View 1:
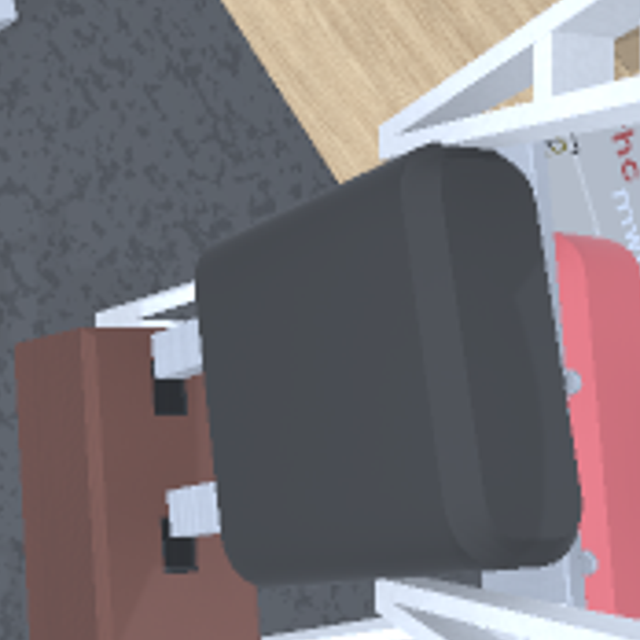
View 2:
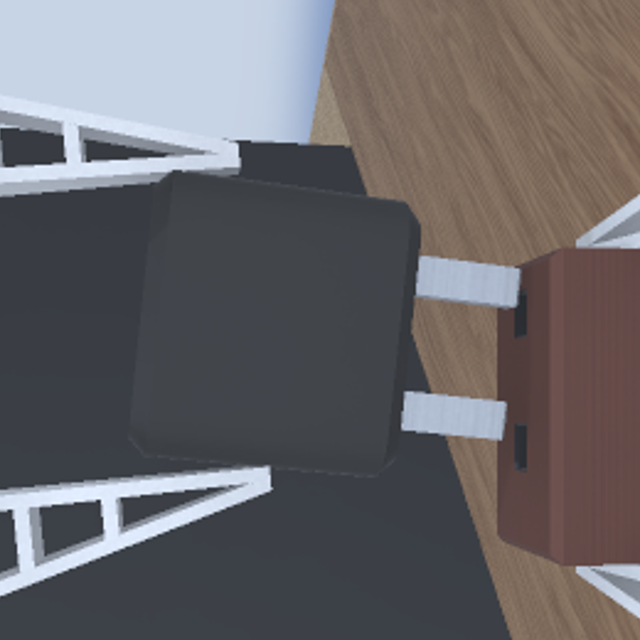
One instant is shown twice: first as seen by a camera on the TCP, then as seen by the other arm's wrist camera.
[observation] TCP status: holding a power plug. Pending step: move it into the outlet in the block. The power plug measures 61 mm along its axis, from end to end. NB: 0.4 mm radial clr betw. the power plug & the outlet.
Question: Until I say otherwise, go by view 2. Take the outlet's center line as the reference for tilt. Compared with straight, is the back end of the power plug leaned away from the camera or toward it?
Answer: Toward the camera
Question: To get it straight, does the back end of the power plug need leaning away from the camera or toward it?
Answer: Away from the camera
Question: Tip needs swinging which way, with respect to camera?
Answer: Toward the camera.
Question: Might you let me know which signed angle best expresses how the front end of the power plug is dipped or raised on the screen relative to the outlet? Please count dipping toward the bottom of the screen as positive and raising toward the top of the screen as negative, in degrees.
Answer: +5.9°
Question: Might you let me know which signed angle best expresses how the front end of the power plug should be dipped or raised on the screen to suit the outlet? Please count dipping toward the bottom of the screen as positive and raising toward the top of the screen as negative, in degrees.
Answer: -5.9°
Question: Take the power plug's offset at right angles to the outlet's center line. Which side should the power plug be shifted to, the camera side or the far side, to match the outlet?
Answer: The camera side, 1 mm.
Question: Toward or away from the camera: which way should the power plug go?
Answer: Toward the camera
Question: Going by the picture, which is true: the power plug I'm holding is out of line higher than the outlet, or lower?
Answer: higher
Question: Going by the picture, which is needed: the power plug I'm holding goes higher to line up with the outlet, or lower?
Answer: lower
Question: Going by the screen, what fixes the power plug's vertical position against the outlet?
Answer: Bring it lower
